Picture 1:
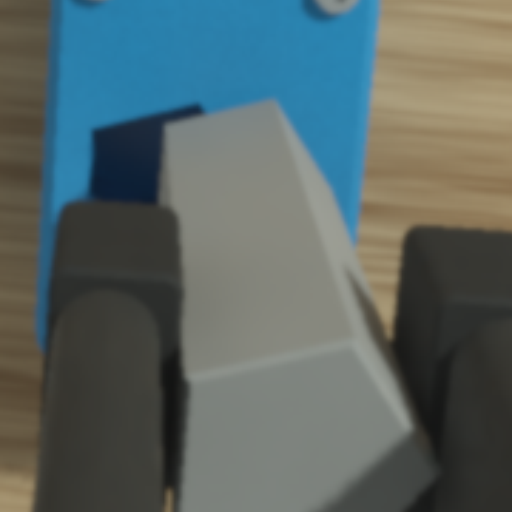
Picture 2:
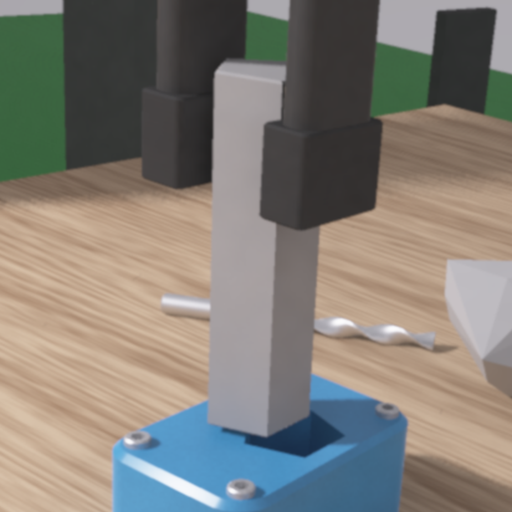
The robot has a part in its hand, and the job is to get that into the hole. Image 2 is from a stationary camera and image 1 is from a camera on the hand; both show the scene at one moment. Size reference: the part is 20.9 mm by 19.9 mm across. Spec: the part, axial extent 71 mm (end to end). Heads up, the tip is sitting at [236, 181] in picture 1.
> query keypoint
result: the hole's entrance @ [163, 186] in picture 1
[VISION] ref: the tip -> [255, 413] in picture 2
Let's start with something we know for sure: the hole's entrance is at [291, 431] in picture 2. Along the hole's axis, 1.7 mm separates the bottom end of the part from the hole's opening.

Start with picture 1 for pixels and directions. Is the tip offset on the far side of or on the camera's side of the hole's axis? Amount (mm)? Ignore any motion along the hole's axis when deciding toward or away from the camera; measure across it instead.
camera's side, 0.2 mm
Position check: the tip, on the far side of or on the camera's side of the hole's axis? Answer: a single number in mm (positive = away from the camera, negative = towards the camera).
-0.2
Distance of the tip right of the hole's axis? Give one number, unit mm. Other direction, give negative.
8.6
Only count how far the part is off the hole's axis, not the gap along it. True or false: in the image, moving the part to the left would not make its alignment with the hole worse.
True
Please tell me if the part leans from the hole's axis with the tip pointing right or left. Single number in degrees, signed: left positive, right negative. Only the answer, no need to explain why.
0.5
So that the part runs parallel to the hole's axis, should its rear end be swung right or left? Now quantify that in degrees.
left, 0.5 deg
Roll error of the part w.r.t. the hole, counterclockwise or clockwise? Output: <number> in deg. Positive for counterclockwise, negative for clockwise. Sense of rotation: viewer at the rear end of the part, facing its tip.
-0.5
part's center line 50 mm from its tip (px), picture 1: [272, 352]
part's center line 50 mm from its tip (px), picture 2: [264, 181]
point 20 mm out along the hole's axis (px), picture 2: [297, 343]
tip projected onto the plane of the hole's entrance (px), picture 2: [255, 421]
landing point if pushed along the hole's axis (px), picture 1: [235, 177]
